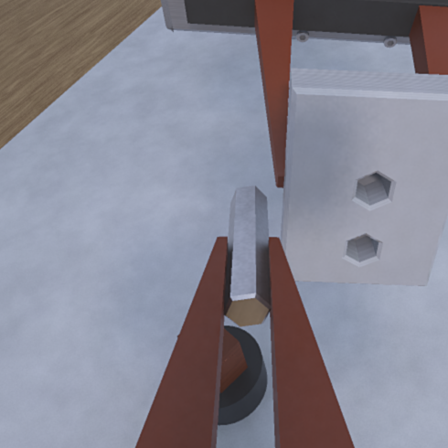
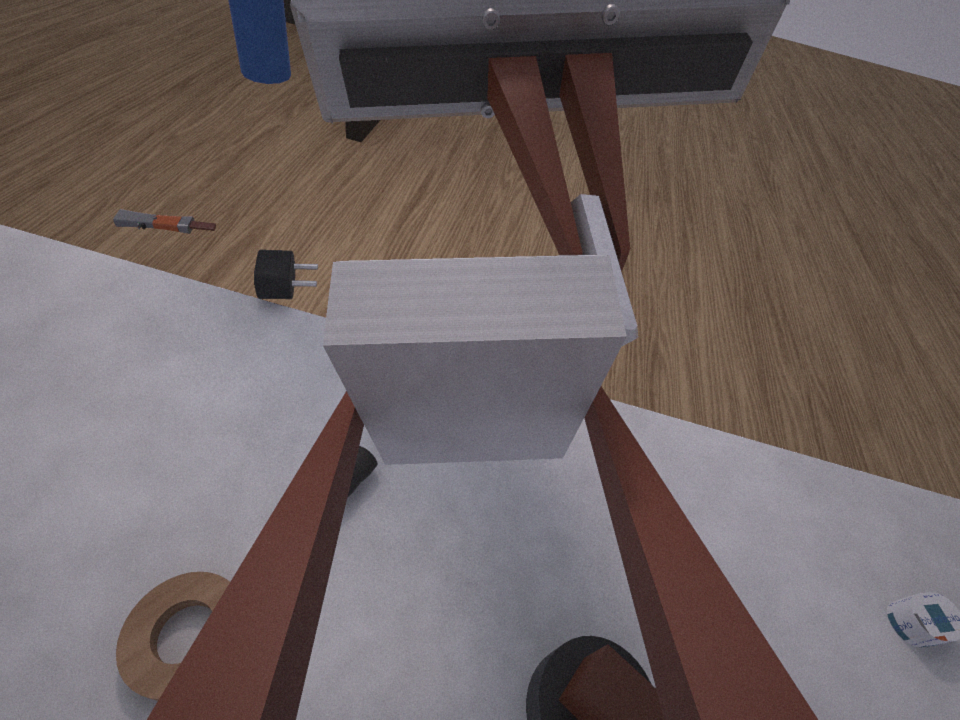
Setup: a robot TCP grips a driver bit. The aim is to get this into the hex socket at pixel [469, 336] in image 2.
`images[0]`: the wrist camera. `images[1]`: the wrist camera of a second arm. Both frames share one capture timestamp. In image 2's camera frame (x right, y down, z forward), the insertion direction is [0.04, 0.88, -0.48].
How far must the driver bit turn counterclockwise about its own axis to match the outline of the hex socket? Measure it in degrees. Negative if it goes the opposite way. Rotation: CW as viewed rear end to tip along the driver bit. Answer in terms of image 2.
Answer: +19
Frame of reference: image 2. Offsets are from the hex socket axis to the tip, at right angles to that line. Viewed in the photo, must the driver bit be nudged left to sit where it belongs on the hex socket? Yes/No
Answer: Yes
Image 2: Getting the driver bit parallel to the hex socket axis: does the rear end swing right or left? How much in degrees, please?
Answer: Right, 3°
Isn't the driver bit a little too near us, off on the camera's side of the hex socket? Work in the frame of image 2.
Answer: No
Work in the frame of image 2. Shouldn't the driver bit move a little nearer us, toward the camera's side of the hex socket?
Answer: Yes
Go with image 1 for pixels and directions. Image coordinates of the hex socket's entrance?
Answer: (373, 191)
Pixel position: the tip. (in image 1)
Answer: (248, 199)
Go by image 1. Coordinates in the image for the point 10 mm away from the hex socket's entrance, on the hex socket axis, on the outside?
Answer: (380, 213)
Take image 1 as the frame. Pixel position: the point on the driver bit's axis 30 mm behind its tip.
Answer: (247, 280)
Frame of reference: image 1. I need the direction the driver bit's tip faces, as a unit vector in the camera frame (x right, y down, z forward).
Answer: [-0.04, -0.56, 0.83]
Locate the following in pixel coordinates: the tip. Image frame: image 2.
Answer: (618, 338)
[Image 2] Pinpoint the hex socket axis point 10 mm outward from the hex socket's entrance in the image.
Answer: (467, 295)
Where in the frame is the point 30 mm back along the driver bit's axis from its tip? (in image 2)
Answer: (589, 232)
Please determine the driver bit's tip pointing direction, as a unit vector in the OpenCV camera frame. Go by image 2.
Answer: [0.09, 0.87, -0.49]
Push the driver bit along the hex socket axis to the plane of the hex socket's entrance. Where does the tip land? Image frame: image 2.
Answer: (619, 340)
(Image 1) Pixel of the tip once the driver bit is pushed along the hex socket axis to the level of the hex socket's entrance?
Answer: (248, 197)
